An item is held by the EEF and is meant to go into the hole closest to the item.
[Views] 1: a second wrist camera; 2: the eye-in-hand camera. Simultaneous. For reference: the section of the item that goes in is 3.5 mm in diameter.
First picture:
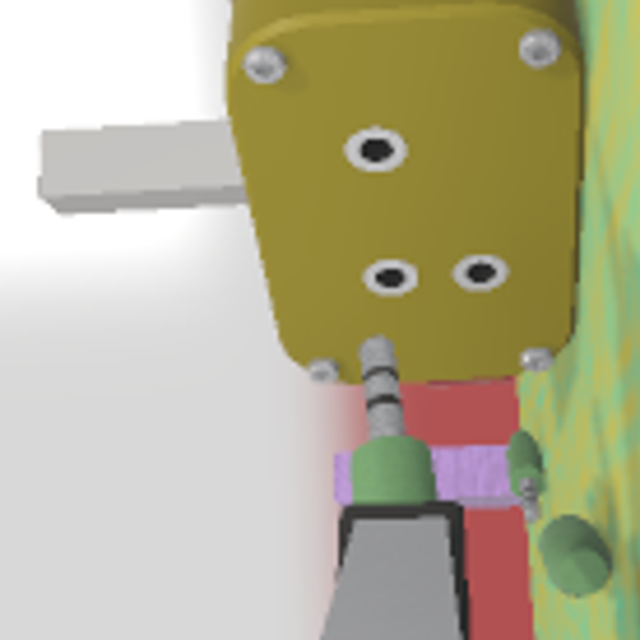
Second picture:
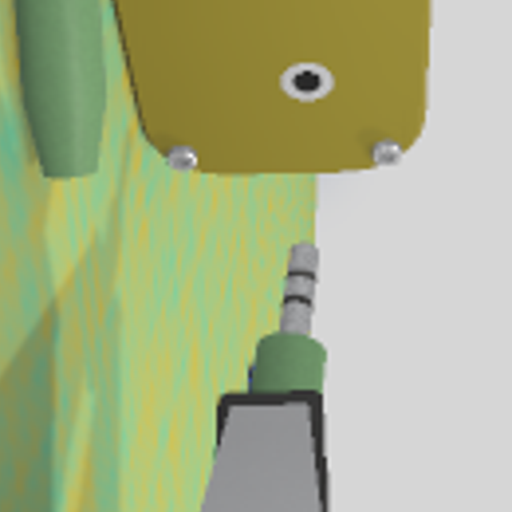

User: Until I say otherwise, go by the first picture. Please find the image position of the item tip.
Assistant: (376, 343)
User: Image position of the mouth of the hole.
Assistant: (376, 150)
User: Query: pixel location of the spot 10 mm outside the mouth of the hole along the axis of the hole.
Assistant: (376, 212)
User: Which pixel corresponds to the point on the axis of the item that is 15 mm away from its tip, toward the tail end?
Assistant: (391, 468)
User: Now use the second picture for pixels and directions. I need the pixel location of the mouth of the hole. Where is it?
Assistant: (307, 81)
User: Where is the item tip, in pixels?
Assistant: (305, 248)
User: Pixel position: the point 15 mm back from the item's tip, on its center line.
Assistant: (290, 358)
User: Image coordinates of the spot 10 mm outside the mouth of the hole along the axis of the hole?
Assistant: (306, 135)
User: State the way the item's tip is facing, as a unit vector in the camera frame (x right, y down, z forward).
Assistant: [0.12, -0.75, 0.65]
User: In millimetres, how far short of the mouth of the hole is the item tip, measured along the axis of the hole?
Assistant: 28.3 mm
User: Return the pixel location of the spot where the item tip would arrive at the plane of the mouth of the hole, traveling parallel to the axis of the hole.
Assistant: (307, 81)
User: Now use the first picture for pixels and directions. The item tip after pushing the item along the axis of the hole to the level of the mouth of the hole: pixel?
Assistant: (376, 150)
